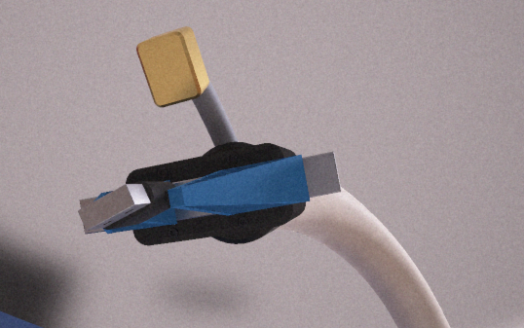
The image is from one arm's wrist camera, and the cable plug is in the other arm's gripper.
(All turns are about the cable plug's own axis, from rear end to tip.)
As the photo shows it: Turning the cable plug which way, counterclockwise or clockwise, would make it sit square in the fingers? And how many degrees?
clockwise, 17°

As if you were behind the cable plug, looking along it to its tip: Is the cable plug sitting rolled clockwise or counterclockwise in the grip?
clockwise

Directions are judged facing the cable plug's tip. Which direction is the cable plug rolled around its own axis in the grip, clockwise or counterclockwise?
counterclockwise
